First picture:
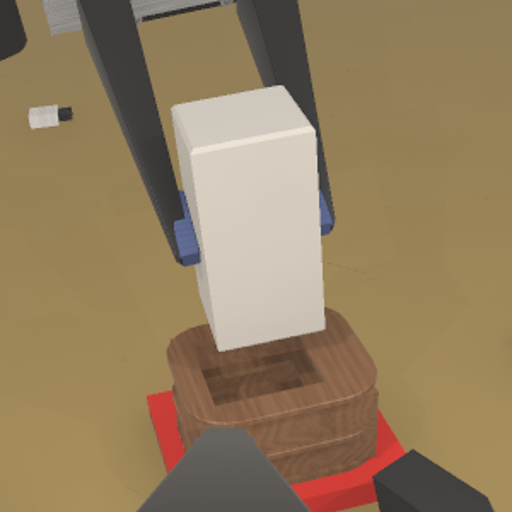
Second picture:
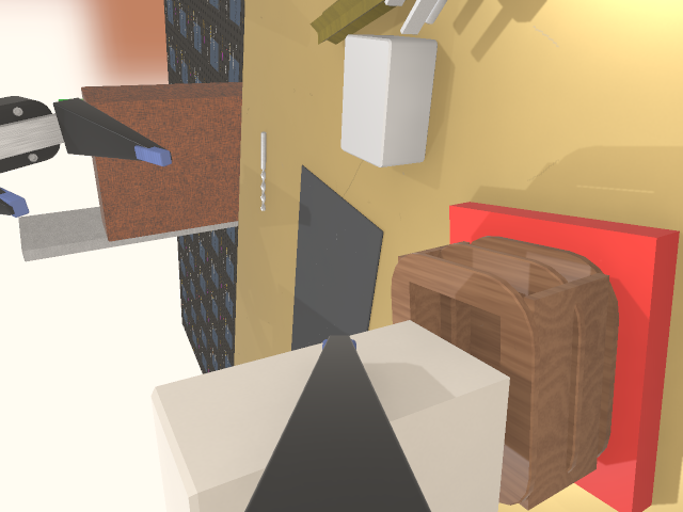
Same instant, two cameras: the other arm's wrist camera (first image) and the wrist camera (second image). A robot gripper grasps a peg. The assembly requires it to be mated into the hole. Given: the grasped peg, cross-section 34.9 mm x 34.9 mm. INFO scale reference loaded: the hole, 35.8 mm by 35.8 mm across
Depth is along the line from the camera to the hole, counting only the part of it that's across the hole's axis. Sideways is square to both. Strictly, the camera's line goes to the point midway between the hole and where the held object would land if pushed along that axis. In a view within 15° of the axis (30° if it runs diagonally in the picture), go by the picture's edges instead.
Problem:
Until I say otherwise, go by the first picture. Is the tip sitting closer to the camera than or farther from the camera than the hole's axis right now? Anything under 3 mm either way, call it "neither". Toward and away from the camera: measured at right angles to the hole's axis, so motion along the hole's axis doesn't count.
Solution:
farther

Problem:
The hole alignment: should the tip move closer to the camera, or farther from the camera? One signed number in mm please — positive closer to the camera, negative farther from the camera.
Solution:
13.1

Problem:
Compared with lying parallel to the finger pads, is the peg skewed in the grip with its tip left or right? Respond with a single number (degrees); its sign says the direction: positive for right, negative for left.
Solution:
-1

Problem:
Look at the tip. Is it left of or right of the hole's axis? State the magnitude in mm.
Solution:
2.8 mm right

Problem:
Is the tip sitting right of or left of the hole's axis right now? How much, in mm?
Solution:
2.8 mm right

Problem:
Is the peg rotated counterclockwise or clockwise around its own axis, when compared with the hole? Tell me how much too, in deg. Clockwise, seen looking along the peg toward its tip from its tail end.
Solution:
3° clockwise

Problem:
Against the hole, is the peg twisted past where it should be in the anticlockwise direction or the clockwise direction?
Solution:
clockwise

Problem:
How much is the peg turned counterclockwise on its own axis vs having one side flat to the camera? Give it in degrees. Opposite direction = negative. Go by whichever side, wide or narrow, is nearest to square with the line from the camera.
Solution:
10
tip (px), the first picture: (260, 314)
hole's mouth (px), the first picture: (254, 361)
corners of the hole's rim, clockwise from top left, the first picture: (190, 343), (290, 321), (324, 381), (215, 405)
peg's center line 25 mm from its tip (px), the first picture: (253, 248)
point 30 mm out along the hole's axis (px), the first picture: (249, 283)
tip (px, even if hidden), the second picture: (454, 407)
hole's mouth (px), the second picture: (450, 357)
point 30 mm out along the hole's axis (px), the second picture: (359, 391)
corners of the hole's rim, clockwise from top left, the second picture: (409, 281), (500, 316), (499, 446), (413, 388)
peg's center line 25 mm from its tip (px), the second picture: (370, 439)
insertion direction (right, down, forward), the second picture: [0.87, -0.19, 0.46]
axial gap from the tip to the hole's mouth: 9.8 mm
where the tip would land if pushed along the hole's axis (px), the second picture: (482, 394)
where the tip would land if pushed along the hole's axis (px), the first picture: (261, 338)

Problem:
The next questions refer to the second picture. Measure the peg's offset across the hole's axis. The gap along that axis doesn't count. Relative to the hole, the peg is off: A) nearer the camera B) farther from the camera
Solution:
A

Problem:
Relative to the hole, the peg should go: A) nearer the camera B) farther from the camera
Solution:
B
